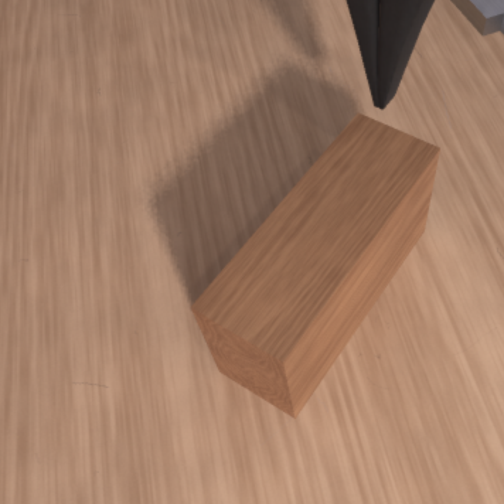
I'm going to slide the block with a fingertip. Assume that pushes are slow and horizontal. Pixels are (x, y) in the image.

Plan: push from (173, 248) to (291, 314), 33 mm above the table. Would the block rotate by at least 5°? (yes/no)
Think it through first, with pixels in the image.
In the image, it goes mostly right.
The center of mass is at (327, 262).
The push's line passes below the center of mass.
Pushing right, below the center of mass, turns it counterclockwise.
Answer: yes
